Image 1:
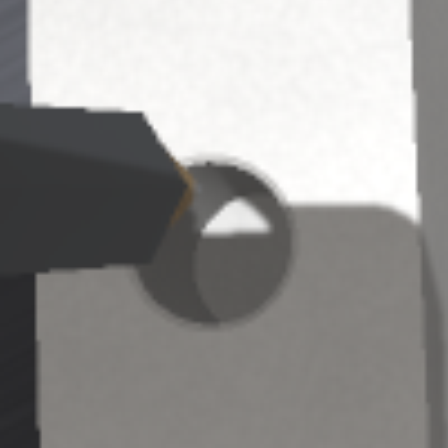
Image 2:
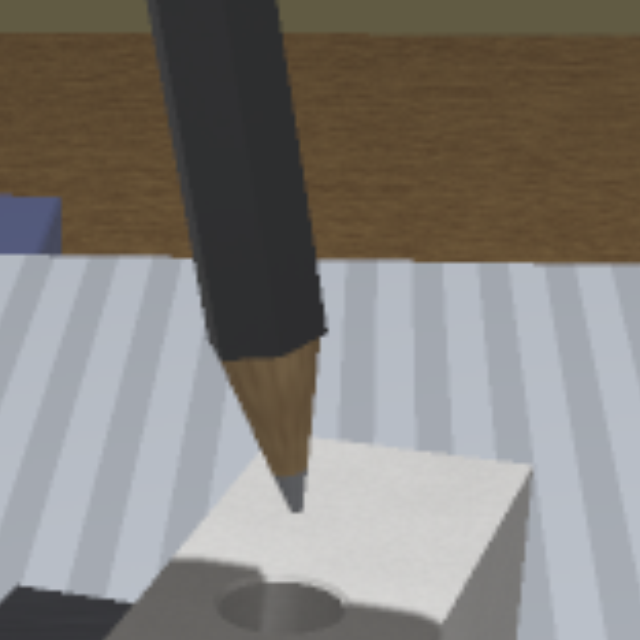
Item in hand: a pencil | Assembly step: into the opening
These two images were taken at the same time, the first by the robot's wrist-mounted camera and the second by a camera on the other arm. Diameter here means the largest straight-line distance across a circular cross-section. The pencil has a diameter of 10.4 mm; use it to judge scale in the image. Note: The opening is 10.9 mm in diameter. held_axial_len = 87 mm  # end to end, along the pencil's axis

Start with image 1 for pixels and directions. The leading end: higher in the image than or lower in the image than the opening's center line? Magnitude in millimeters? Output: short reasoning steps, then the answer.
Leading end at (192, 189), opening at (209, 242)
Gap along the axis ≈ 7.4 mm
Pushed straight in, it lands at (210, 198)
Its miss has a component of 43.9 px up in the image
Scale that way ≈ 14.96 px/mm
Offset = 43.9 / 14.96 = 2.9 mm
Answer: higher, 2.9 mm

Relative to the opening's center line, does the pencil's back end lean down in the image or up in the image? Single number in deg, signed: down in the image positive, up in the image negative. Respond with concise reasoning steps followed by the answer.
Leading end at (192, 189)
20 mm back along its center line: (80, 190)
If it were straight, that would be at (136, 161)
The difference has a component of 27.8 px down in the image
At about 17.19 px/mm, that's 27.8 / 17.19 = 1.6 mm
Its back end leans asin(1.6 / 20) = 5° that way, so its leading end points up in the image
Answer: 5

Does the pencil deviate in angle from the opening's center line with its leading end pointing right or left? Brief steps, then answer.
Leading end at (192, 189)
20 mm back along its center line: (80, 190)
If it were straight, that would be at (136, 161)
The difference has a component of 57.9 px left
At about 16.94 px/mm, that's 57.9 / 16.94 = 3.4 mm
Its back end leans asin(3.4 / 20) = 10° that way, so its leading end points right
Answer: right
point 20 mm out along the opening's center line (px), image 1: (157, 220)
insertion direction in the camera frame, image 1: [0.22, 0.12, 0.97]
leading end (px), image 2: (296, 511)
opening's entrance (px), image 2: (281, 603)
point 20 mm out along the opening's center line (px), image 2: (289, 382)
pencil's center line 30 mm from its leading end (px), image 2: (239, 168)
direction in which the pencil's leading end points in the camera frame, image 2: [0.21, 0.82, 0.53]
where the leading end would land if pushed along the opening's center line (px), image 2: (293, 589)
